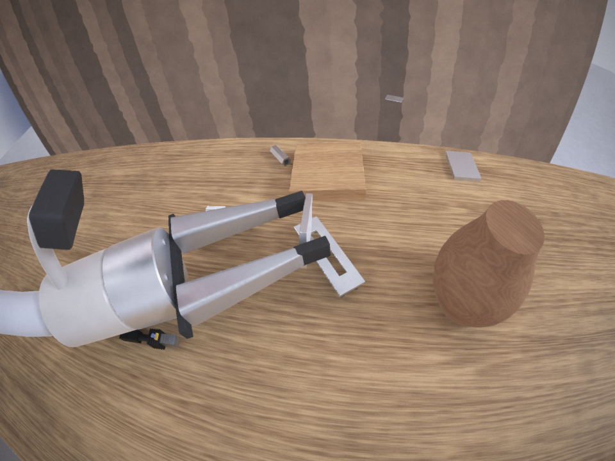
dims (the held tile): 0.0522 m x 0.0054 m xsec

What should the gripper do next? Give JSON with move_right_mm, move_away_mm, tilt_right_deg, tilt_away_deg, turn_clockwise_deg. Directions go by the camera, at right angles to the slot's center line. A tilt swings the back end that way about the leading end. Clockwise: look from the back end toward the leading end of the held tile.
{"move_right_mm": 17.7, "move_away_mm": 0.9, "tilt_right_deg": -7, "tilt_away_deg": -12, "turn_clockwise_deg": -32}
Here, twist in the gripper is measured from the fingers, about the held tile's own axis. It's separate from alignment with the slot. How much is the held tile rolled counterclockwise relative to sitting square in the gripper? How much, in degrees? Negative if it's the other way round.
-25
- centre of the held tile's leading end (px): (306, 246)
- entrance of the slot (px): (327, 251)
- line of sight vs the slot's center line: 34°
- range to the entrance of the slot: 26.8 cm
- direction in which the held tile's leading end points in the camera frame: [-0.01, 0.78, 0.63]
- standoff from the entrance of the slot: 13 mm
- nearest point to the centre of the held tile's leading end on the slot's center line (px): (326, 243)
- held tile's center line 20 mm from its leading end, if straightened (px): (303, 232)
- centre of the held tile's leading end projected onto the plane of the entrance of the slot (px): (307, 254)
